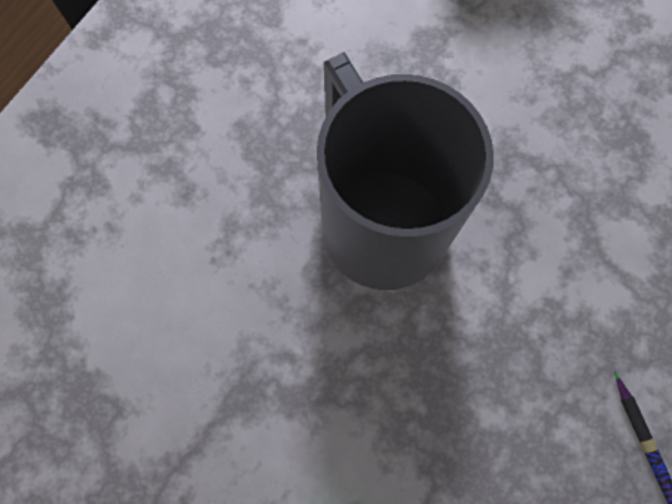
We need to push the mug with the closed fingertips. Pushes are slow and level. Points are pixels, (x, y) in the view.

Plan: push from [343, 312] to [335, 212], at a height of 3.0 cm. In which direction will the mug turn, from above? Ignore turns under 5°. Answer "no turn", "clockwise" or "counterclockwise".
clockwise
